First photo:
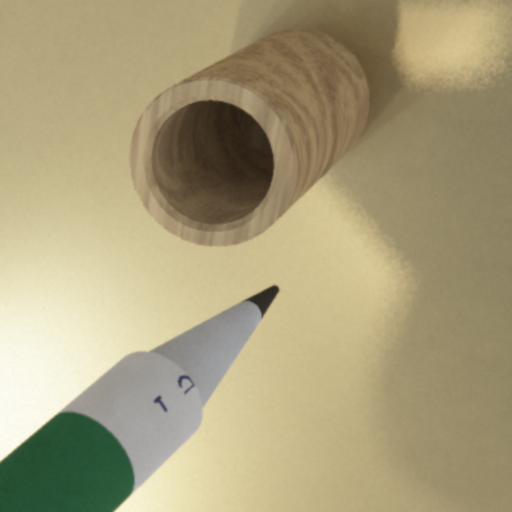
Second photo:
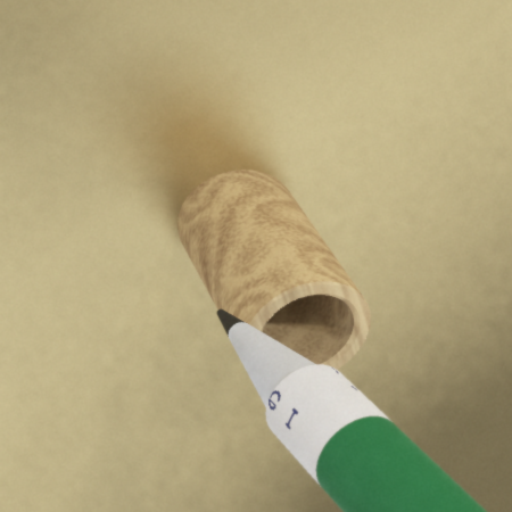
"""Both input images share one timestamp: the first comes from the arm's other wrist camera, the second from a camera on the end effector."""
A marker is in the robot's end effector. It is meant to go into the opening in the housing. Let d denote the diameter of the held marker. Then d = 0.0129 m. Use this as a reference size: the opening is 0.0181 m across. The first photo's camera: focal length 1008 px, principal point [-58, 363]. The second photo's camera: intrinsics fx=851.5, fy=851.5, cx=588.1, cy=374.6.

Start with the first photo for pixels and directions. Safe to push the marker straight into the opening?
No. Tilt the marker's tail end 9° to the right and 8° toward the top of the picture, pivoting on its leading end. Move the marker 12.7 mm to the left and 15.4 mm toward the top of the picture. Then slide it straight in.
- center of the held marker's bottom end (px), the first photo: [275, 289]
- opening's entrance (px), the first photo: [208, 165]
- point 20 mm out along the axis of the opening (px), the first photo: [151, 206]
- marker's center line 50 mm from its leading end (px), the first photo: [65, 479]
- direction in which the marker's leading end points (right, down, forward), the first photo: [0.67, -0.48, 0.57]
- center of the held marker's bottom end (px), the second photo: [220, 312]
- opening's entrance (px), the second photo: [310, 336]
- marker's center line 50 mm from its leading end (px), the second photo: [375, 473]
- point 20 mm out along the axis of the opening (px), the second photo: [353, 405]
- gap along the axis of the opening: 1.8 mm
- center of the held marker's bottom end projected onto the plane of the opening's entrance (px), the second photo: [216, 305]
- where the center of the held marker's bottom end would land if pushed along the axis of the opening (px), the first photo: [279, 284]
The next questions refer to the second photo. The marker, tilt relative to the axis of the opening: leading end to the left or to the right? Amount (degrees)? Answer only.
left, 9°
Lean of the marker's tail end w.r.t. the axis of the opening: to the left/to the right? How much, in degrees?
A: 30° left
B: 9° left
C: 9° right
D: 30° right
C
